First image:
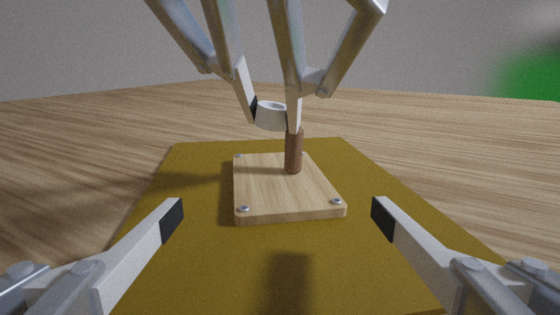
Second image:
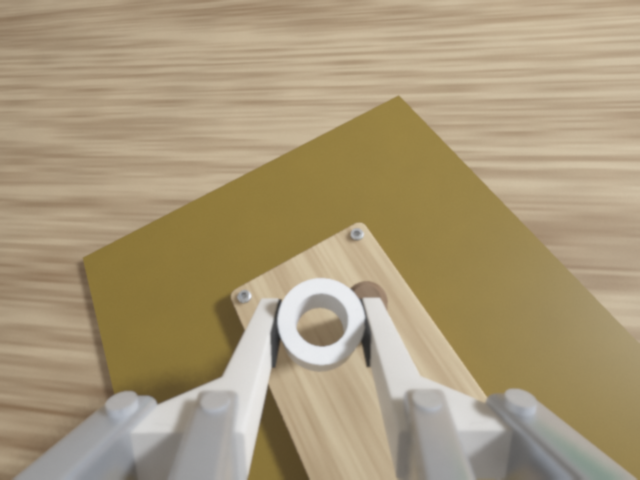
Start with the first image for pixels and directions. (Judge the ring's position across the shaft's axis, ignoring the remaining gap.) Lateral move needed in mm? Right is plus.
15.8 mm
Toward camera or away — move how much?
5.3 mm away from the camera.
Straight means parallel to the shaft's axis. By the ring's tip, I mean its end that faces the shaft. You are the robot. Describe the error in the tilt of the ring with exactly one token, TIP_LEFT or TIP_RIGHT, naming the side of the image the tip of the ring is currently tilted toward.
TIP_LEFT
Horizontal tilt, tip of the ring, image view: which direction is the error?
Left
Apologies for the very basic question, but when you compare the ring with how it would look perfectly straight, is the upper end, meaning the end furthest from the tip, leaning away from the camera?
No
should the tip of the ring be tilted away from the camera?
no
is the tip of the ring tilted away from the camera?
yes
